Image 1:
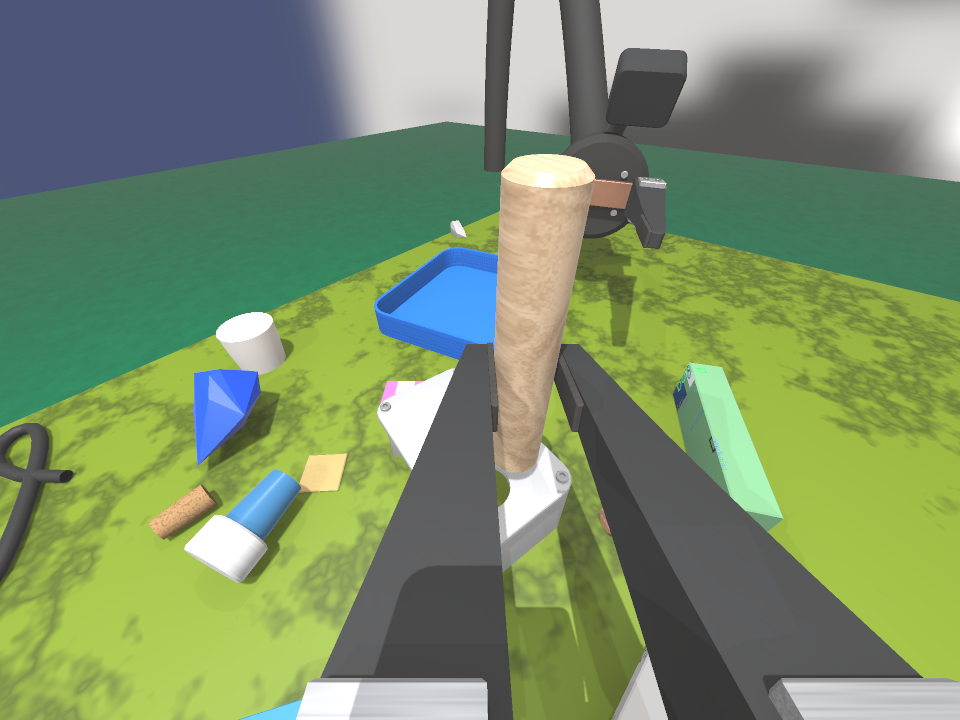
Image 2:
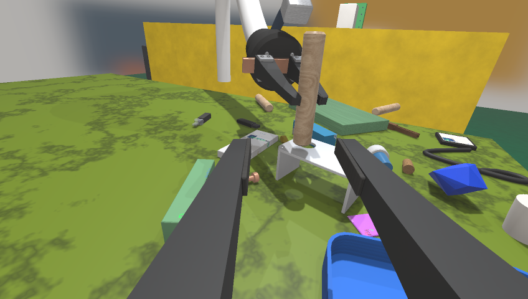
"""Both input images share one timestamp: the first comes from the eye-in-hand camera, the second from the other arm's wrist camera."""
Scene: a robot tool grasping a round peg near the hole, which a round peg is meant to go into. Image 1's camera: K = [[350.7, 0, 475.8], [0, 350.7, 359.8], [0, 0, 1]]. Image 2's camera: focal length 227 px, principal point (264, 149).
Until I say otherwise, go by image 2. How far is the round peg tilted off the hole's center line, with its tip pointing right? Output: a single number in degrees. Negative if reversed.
1
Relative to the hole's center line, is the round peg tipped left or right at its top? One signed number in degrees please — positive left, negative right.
1
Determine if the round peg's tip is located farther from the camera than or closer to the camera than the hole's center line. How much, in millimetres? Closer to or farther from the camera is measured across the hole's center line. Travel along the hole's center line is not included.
14.3 mm closer
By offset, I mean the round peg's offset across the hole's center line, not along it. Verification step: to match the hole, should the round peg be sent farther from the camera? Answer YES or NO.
YES
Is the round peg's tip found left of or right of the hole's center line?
Left
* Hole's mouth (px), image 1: (485, 486)
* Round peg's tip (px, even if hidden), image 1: (513, 454)
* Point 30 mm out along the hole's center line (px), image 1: (485, 440)
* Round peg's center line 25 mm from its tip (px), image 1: (518, 414)
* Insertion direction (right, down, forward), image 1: [0.01, 0.75, 0.66]
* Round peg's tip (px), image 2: (301, 143)
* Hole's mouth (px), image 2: (307, 144)
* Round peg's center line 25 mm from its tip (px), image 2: (304, 120)
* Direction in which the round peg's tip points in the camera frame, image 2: [-0.04, 0.91, 0.42]
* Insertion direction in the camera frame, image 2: [-0.05, 0.90, 0.43]
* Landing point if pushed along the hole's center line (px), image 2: (300, 149)
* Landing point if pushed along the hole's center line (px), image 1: (512, 463)
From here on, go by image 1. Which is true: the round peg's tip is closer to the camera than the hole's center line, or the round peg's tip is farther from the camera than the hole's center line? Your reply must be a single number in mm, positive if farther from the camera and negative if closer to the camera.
11.3
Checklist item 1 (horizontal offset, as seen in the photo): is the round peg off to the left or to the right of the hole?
Right
